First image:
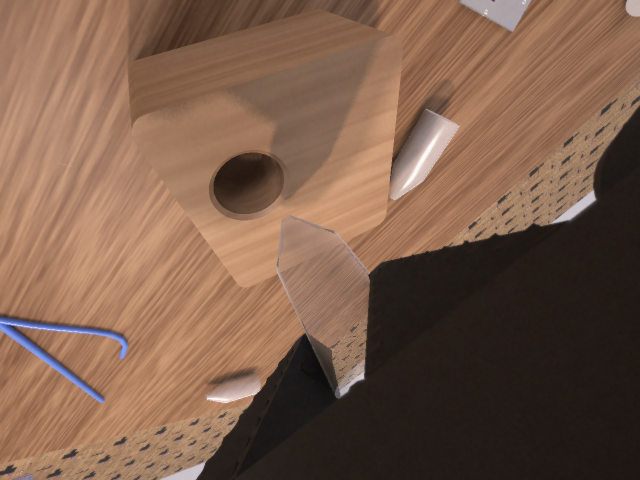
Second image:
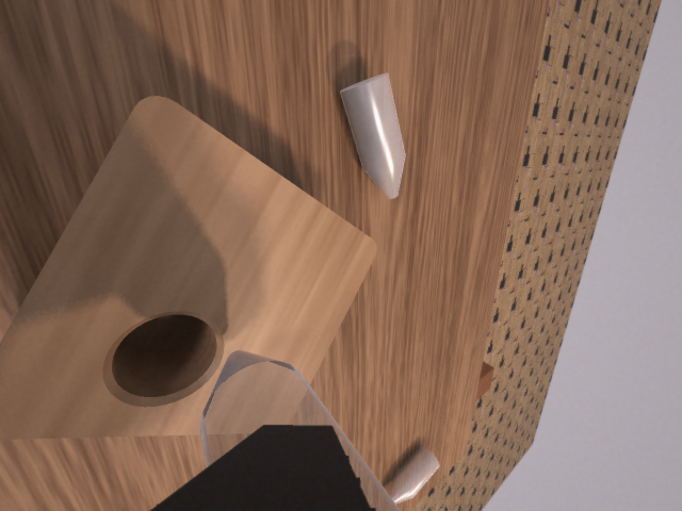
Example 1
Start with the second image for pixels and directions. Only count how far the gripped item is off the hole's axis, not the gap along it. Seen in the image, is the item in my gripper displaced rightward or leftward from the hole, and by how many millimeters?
Rightward, 17.4 mm
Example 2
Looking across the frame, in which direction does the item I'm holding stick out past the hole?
To the right.
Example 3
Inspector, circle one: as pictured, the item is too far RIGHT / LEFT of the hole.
Right
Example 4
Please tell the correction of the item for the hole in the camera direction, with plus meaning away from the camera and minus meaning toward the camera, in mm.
-4.9 mm
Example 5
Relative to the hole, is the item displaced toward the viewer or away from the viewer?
Away from the viewer
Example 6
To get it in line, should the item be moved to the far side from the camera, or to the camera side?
To the camera side, 4.9 mm.
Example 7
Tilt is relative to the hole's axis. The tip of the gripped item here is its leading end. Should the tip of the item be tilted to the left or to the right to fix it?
The tip should be tilted to the left.
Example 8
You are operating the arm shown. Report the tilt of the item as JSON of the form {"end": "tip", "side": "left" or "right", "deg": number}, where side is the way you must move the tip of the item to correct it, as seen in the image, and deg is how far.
{"end": "tip", "side": "left", "deg": 4.2}
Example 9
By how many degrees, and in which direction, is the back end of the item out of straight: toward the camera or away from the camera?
3.9°, toward the camera
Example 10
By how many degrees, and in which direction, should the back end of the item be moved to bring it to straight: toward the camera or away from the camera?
3.9°, away from the camera
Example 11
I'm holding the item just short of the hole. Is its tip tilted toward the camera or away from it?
Away from the camera.
